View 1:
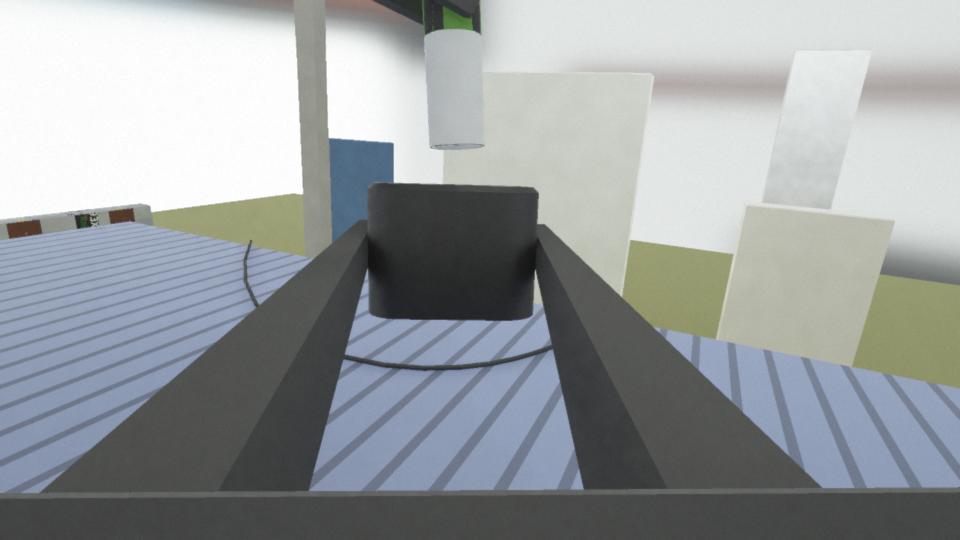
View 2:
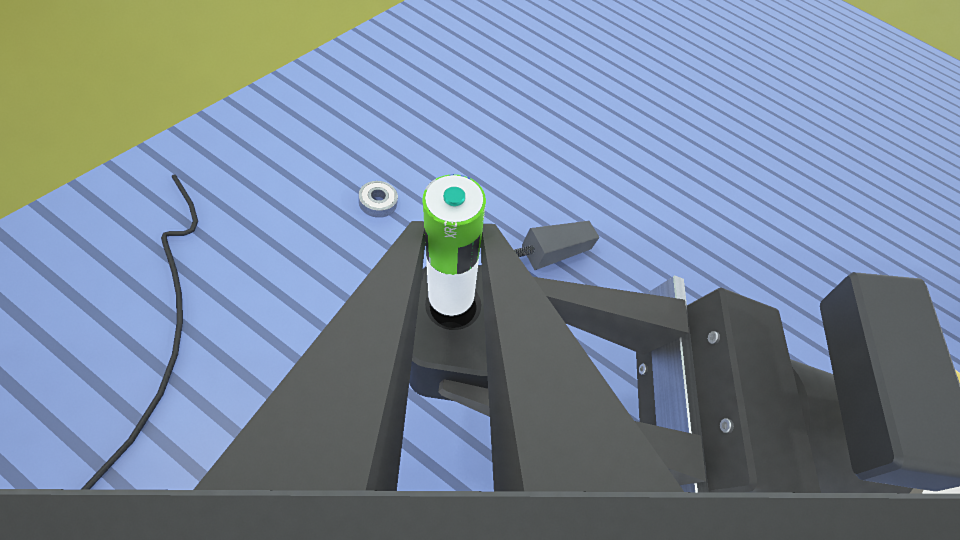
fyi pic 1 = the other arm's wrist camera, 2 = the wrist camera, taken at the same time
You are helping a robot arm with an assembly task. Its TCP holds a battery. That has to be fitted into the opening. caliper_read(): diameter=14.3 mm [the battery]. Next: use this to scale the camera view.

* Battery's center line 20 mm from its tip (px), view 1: (454, 66)
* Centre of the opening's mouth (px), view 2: (453, 304)
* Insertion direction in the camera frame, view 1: [-0.03, 0.98, 0.18]
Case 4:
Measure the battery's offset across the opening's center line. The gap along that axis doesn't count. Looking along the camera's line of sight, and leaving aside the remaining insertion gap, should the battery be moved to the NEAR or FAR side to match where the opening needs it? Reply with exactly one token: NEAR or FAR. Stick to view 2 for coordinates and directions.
FAR
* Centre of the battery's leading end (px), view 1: (457, 147)
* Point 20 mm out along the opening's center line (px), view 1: (464, 104)
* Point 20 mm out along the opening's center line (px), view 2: (456, 272)
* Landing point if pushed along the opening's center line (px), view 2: (450, 308)
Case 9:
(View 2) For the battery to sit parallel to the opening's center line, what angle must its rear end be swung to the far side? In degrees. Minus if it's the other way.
3
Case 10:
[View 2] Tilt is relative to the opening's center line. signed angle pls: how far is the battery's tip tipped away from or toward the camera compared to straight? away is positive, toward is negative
+3°
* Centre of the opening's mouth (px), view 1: (463, 184)
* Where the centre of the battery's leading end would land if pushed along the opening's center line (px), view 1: (456, 184)
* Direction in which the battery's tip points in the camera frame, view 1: [0.03, 0.99, 0.16]
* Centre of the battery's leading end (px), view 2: (451, 294)
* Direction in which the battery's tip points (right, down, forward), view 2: [-0.06, 0.48, 0.88]
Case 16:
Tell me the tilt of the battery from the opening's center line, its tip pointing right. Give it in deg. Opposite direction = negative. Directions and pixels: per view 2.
1
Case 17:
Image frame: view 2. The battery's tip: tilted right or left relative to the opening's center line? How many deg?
1 degree right
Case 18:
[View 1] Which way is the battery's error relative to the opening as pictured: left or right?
Left
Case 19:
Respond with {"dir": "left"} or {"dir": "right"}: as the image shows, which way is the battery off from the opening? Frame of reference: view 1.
{"dir": "left"}
